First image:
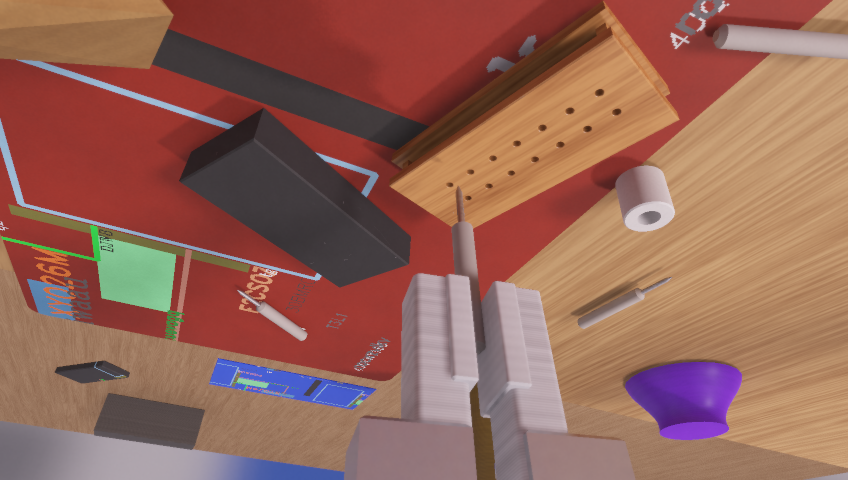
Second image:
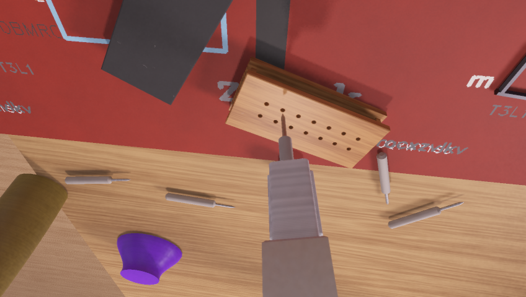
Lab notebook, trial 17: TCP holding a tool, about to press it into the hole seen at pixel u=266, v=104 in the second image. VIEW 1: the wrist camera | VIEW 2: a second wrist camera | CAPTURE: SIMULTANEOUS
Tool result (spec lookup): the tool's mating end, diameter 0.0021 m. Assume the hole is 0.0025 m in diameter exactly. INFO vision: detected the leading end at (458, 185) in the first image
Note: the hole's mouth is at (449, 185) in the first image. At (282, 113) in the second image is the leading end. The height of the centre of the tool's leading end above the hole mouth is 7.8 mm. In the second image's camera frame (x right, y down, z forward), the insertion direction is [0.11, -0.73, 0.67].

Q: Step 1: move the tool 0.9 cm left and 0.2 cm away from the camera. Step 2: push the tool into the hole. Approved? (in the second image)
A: No. Tilt the tool's back end 7° left, pivoting on its leading end. Then make that move, and guide it straight in.
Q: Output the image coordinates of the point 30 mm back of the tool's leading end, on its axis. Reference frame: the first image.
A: (464, 259)
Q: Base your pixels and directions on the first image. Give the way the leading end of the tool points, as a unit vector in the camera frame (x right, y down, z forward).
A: [-0.02, -0.75, 0.67]
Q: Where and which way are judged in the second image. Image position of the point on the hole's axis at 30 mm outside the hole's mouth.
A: (260, 145)
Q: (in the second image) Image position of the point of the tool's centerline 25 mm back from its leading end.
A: (285, 150)
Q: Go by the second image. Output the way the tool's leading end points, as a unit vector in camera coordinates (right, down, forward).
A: [-0.02, -0.75, 0.67]
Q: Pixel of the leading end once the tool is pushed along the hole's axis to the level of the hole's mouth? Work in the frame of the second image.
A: (283, 103)
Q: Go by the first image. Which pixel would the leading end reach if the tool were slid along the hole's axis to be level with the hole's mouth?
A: (458, 167)
